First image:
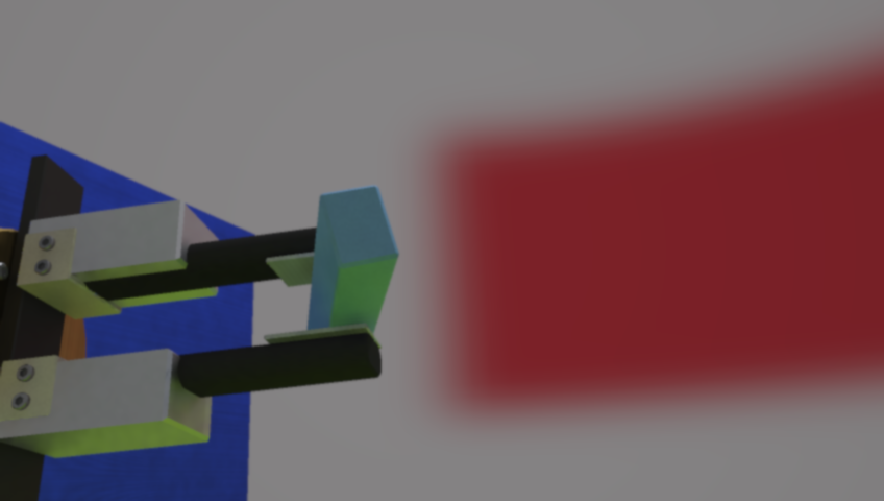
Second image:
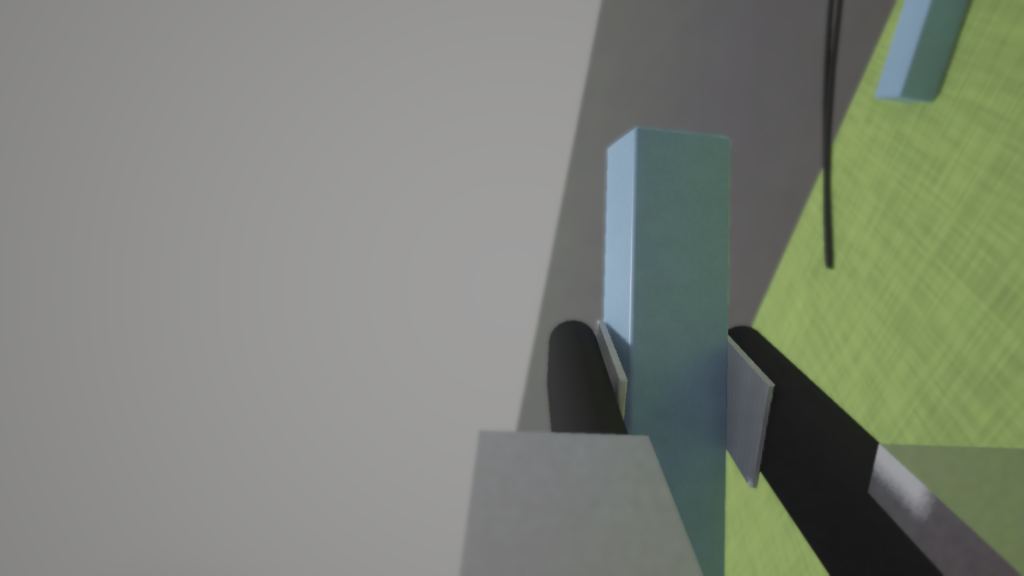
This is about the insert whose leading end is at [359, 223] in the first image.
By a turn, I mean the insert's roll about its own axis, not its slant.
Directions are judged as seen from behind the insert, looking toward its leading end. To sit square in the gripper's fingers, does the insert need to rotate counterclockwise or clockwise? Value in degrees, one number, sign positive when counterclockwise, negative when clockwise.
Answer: 13
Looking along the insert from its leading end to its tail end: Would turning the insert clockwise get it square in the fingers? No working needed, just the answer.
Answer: yes
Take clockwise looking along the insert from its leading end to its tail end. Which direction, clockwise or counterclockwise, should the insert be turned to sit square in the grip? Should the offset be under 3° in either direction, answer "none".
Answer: clockwise
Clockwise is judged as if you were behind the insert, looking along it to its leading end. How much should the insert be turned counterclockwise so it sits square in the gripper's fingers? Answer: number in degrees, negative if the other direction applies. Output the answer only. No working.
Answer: 13
